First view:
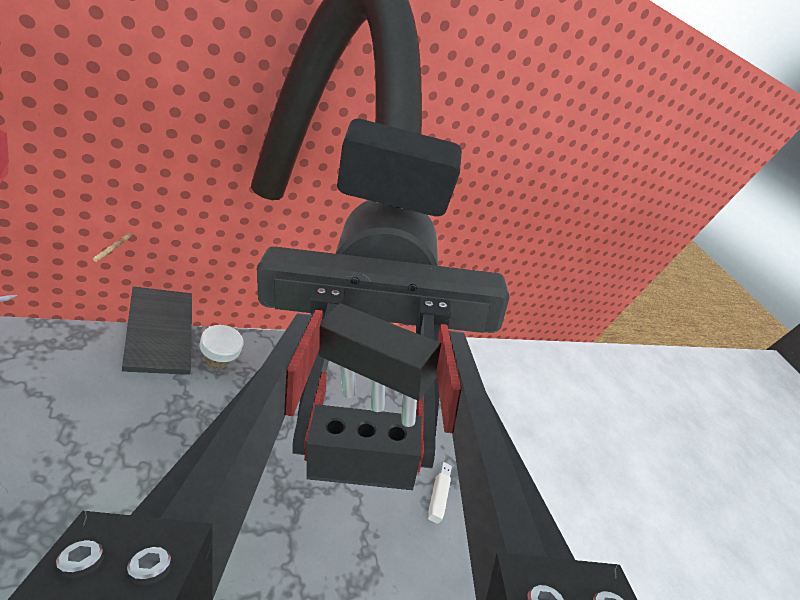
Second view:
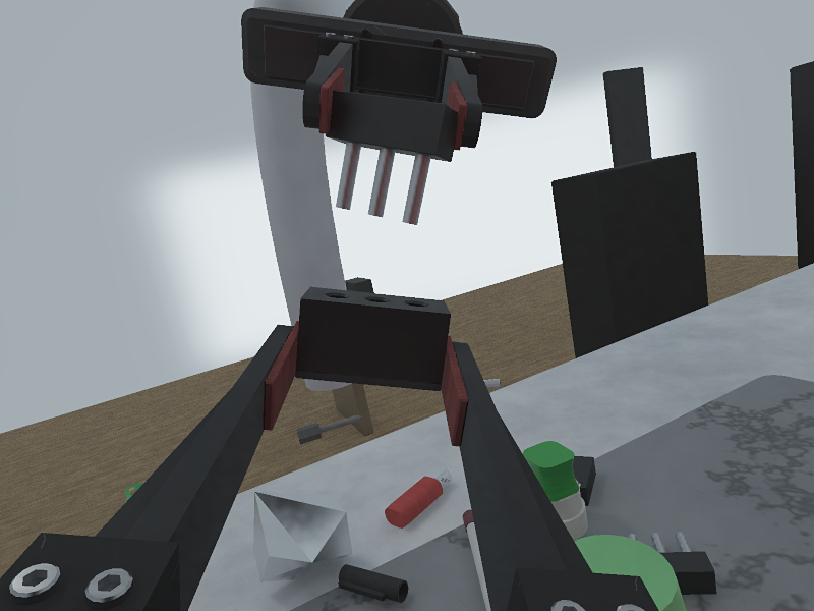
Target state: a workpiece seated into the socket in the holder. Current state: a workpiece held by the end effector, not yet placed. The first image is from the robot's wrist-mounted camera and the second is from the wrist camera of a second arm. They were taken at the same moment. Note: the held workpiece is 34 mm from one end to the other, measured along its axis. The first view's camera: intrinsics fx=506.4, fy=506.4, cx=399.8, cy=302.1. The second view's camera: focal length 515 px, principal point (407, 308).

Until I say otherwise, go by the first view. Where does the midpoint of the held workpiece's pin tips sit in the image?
(377, 406)
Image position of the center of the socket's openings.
(366, 429)
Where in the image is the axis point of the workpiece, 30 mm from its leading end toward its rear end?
(377, 342)
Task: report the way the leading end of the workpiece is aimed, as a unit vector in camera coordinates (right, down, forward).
[-0.02, 0.78, 0.62]
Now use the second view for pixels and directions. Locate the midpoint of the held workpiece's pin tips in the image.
(375, 215)
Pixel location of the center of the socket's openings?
(377, 299)
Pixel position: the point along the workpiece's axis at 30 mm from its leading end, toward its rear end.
(394, 115)
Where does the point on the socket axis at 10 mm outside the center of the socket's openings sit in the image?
(380, 267)
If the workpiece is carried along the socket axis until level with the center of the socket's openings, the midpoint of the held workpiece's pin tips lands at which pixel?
(367, 293)
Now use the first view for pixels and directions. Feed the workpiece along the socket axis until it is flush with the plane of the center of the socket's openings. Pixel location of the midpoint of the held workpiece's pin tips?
(372, 449)
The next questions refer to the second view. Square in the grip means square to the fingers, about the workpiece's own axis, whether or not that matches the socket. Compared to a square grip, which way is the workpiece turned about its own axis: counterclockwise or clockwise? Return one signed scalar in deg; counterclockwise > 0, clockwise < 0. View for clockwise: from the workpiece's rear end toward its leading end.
-27
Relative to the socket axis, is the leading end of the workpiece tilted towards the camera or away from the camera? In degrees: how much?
0°
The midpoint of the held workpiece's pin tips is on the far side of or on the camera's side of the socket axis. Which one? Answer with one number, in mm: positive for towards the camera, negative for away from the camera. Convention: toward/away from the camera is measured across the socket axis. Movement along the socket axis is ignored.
-9
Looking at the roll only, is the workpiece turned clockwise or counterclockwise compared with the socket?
clockwise
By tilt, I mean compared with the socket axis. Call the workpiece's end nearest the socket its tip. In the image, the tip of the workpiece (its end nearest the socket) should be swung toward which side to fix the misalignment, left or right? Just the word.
right
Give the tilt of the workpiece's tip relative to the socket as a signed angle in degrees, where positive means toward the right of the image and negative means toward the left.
-5°
